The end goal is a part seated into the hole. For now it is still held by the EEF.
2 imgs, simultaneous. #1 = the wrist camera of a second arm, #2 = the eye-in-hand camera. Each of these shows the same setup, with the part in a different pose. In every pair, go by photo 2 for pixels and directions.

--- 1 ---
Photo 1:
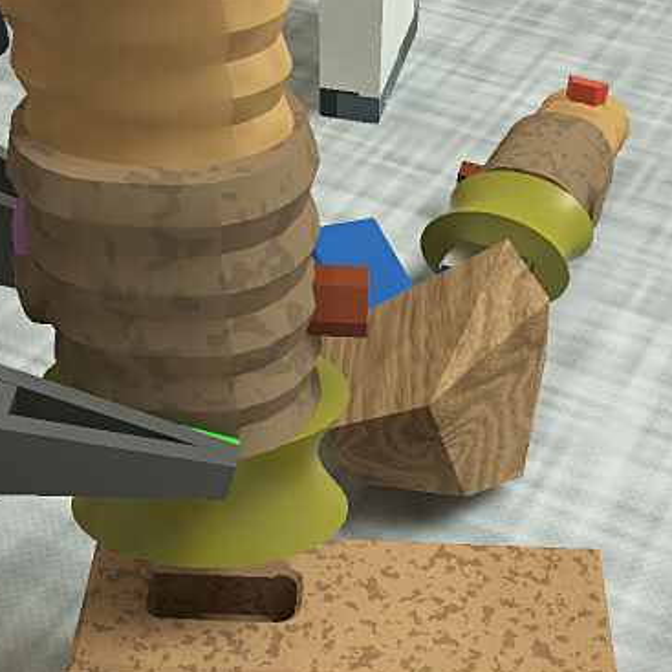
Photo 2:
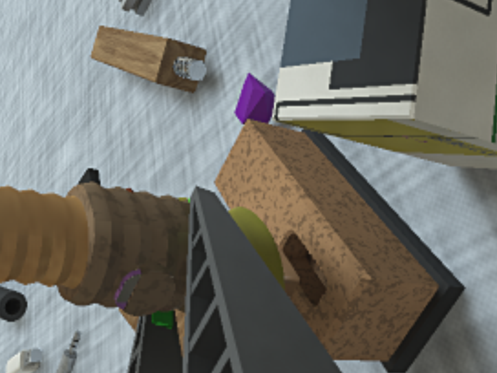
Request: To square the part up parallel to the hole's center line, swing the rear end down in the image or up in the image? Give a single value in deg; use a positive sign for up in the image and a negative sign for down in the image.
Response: 0
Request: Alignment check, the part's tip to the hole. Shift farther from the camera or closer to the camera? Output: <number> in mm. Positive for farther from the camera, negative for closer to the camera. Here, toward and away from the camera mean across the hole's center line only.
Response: 0.0
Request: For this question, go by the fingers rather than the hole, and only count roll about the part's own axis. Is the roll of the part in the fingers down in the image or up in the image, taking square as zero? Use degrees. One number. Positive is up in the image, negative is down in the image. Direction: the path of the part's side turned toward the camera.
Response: 0
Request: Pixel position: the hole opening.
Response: [300, 267]

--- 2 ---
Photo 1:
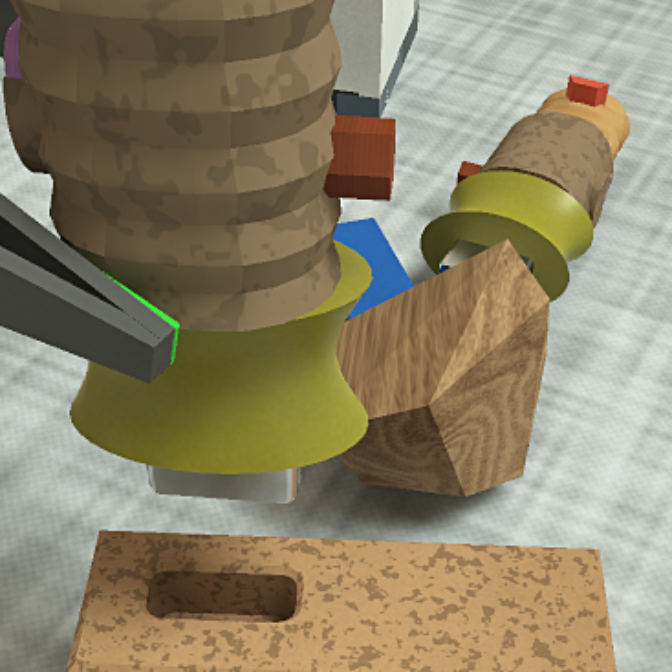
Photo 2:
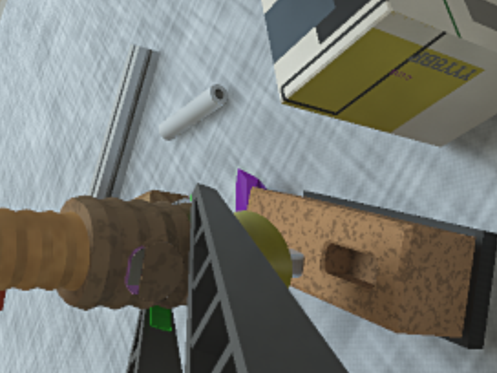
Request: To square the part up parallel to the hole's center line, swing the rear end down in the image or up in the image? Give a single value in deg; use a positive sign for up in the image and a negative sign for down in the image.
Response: 4
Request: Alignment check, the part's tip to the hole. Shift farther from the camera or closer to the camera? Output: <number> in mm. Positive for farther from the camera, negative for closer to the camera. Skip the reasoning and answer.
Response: -2.4
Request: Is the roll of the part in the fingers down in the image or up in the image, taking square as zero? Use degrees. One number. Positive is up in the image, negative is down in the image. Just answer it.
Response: 25
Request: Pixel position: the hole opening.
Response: [347, 264]

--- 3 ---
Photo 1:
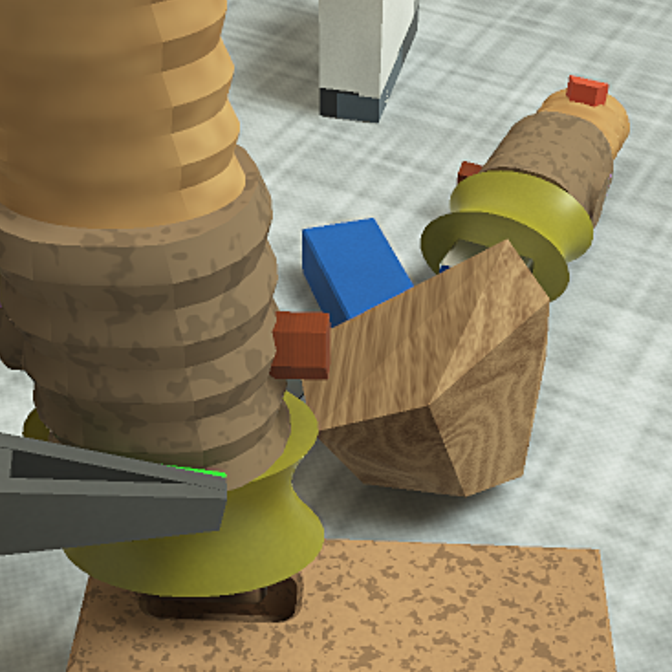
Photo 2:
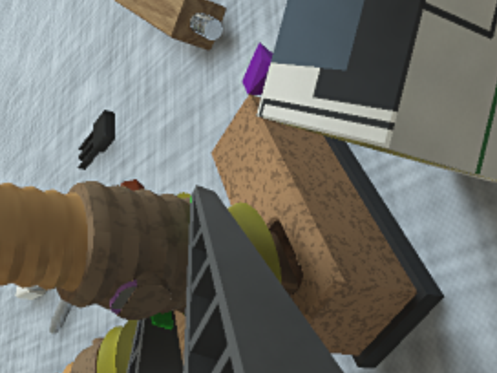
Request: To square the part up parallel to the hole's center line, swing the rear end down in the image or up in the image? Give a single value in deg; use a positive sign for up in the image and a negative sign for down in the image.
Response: 2
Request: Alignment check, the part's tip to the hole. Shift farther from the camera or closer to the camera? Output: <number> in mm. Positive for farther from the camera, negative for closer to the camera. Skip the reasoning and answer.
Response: 1.6
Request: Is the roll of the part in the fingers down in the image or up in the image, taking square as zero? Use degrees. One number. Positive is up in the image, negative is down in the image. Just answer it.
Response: -10
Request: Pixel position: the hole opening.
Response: [280, 256]

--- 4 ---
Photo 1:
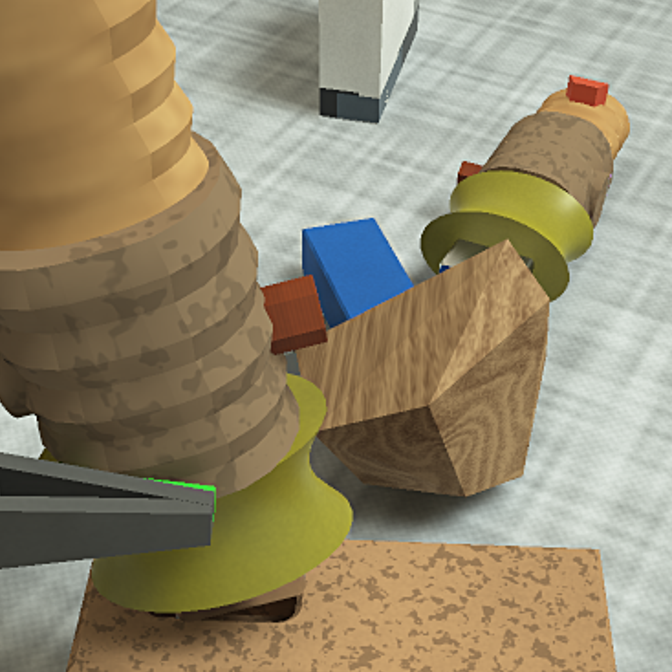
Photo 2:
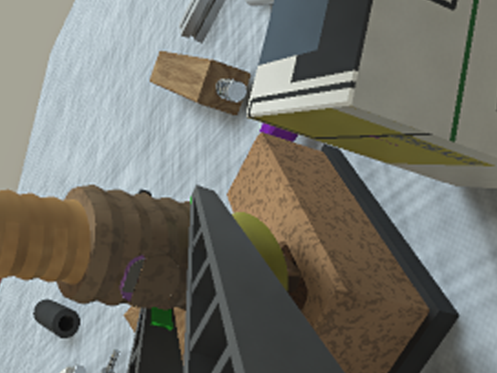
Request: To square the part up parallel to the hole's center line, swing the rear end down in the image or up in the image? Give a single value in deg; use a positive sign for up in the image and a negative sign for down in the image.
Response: 6
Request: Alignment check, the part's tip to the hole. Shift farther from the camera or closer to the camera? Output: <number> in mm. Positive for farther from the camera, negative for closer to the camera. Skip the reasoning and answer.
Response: -1.6
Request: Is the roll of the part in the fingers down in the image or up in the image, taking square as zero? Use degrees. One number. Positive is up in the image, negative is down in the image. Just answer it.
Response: 12
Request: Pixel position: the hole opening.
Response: [287, 278]

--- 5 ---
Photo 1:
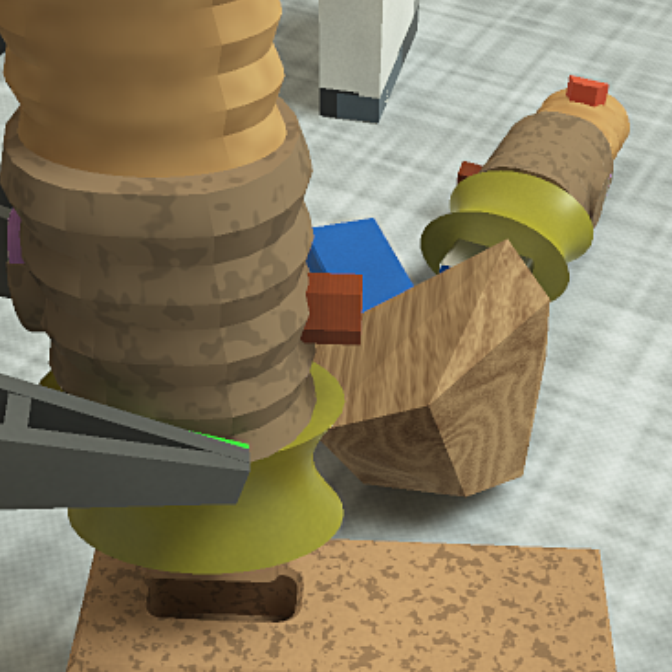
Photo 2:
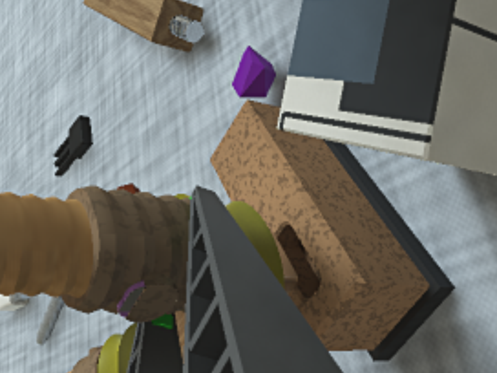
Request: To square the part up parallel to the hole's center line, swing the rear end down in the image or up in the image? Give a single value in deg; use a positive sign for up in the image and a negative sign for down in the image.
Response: 0
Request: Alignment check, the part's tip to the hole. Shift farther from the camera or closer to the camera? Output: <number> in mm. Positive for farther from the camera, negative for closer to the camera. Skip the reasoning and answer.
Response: 0.6
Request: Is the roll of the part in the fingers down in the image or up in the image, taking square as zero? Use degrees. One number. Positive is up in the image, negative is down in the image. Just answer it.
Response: -7
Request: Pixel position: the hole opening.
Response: [295, 260]

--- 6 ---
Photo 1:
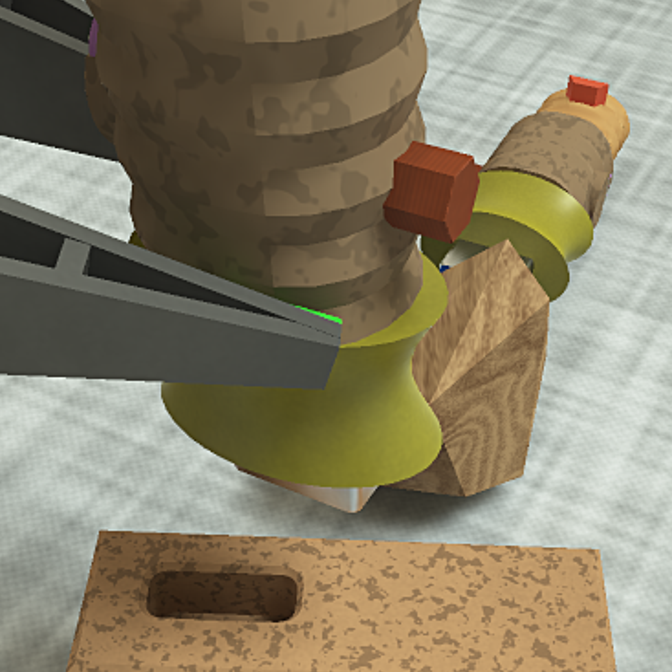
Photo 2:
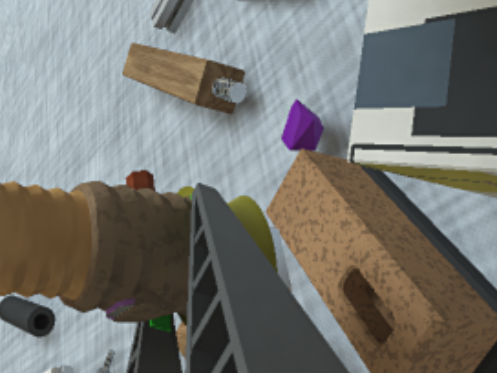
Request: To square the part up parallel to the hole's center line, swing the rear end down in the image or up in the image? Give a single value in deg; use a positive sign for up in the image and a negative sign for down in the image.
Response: 1
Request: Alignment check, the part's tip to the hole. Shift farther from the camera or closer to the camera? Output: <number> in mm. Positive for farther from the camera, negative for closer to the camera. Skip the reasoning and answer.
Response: -9.3
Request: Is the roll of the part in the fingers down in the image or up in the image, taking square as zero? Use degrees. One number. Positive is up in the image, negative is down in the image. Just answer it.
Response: -27
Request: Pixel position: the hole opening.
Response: [365, 304]
